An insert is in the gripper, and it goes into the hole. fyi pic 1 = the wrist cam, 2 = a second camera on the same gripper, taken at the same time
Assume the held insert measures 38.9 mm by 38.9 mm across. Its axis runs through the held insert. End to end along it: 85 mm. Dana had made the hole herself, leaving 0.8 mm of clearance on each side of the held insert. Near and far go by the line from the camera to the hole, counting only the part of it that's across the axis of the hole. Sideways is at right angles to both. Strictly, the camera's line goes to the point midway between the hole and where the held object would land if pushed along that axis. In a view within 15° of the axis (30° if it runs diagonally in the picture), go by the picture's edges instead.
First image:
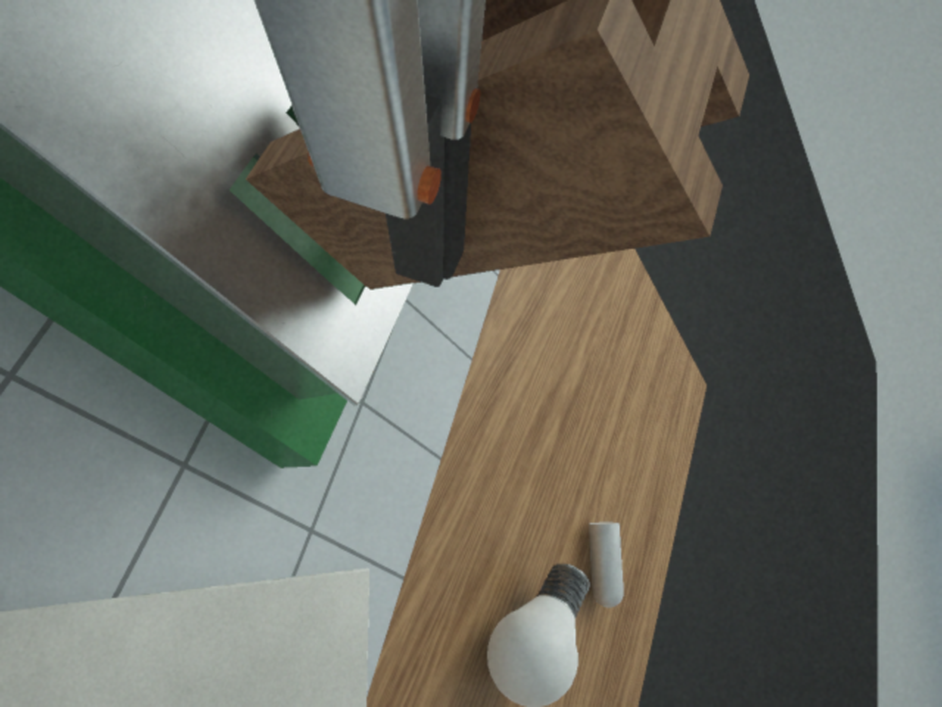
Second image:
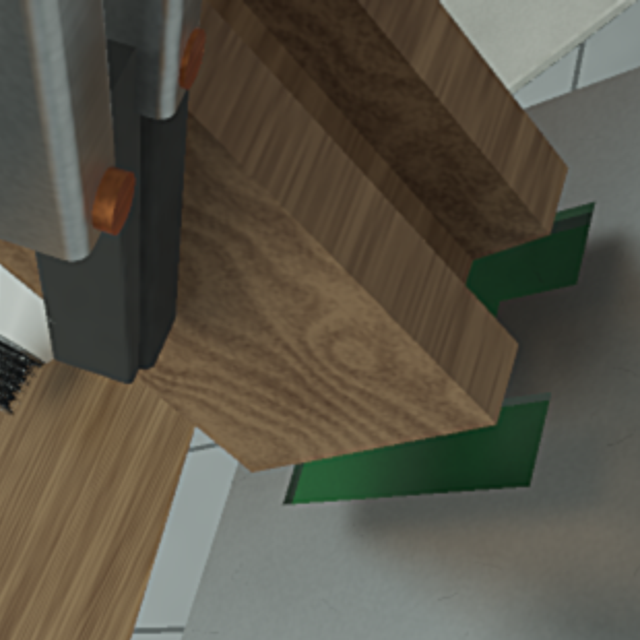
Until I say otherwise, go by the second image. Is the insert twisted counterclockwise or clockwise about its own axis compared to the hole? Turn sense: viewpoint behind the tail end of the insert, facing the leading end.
Counterclockwise

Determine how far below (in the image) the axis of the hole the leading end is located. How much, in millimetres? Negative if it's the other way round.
-1

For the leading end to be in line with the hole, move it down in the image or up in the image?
Down

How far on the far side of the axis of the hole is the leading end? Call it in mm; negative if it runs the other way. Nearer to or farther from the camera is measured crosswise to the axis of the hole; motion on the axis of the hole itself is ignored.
-2

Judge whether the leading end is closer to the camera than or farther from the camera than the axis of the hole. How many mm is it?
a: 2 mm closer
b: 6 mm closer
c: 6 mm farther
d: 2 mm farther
a

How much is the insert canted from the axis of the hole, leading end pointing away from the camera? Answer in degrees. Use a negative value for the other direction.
-5

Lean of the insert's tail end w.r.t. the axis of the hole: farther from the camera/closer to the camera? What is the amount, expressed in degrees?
5° farther
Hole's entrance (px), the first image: (332, 194)
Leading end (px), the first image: (348, 177)
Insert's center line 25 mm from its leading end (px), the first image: (419, 152)
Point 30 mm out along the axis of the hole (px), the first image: (416, 154)
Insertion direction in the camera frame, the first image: [-0.76, 0.14, 0.64]
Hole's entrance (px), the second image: (430, 361)
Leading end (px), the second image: (403, 326)
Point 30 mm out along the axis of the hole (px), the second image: (283, 235)
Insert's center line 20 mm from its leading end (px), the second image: (304, 226)
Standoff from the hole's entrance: 9 mm
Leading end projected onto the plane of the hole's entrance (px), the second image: (442, 360)
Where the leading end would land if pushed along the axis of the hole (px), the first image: (326, 188)

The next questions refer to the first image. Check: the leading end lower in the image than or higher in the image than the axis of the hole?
Higher
